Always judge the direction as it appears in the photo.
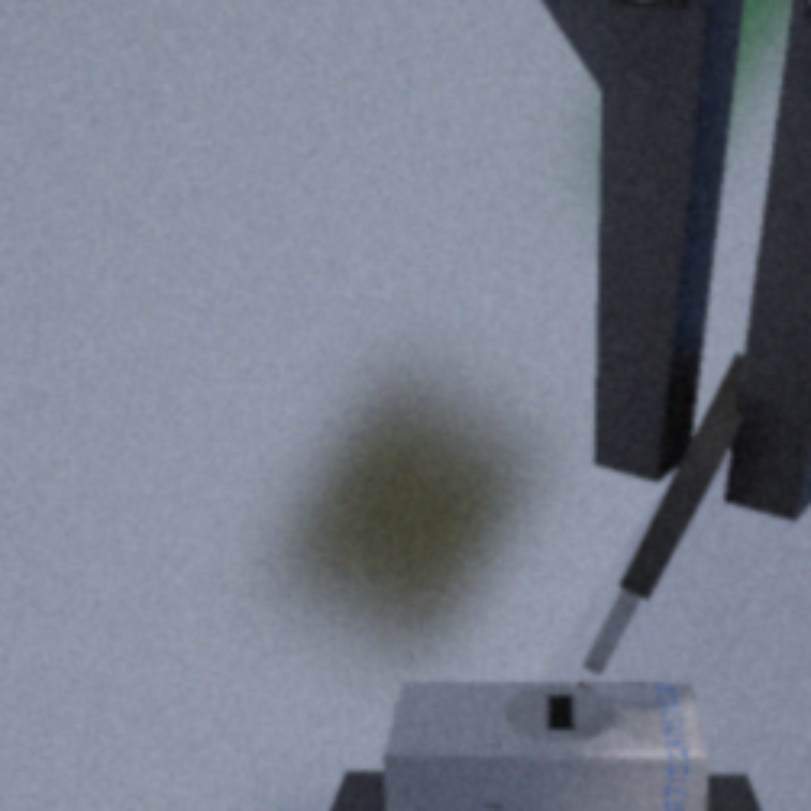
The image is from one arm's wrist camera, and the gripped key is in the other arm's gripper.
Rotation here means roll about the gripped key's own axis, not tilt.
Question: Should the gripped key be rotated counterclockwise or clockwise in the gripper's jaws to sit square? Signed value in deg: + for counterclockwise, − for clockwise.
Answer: -11
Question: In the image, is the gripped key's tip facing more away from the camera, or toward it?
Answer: away
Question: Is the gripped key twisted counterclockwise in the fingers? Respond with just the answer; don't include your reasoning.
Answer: yes
